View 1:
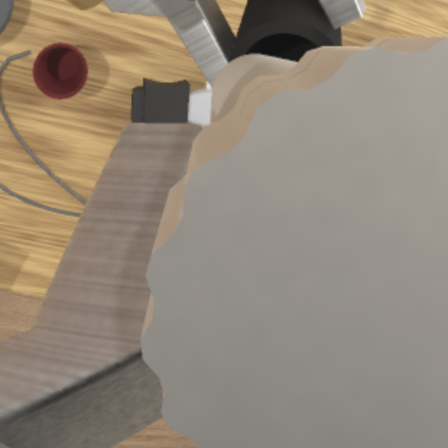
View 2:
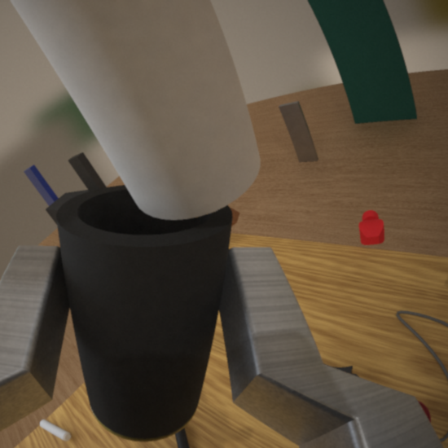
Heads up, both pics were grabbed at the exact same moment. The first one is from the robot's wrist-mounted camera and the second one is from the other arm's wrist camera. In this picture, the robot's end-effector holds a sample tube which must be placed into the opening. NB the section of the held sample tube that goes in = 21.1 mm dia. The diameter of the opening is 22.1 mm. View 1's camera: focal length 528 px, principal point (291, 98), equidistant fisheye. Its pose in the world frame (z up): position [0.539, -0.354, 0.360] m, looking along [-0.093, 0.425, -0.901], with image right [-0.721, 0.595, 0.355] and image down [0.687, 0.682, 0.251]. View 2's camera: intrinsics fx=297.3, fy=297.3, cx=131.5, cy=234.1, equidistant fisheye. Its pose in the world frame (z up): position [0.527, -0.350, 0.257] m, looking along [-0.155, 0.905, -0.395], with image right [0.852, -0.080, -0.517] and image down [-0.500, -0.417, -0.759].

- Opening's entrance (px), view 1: (285, 72)
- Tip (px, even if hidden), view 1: (254, 97)
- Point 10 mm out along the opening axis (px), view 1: (282, 95)
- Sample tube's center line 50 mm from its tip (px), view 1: (279, 129)
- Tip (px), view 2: (196, 175)
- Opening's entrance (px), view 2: (144, 206)
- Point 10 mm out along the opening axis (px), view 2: (143, 146)
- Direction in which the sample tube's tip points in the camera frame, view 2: [0.43, 0.65, 0.63]
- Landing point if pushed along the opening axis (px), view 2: (194, 207)
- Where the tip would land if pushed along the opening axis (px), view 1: (256, 85)
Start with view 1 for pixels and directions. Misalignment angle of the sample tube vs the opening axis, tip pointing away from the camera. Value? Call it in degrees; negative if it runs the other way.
30
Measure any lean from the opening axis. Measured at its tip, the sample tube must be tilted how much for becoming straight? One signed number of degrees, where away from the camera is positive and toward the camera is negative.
-30°
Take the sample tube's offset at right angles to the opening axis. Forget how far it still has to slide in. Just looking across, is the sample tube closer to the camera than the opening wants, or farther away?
farther away
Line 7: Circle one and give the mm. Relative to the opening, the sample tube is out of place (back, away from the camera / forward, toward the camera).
Back, away from the camera, 5.0 mm
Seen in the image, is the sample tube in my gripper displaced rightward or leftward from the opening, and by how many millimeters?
Leftward, 6.6 mm
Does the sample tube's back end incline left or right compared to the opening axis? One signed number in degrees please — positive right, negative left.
7
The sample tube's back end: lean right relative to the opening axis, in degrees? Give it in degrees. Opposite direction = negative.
7
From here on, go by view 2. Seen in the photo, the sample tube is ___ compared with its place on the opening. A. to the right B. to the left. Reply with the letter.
A
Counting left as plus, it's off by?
-8.3 mm
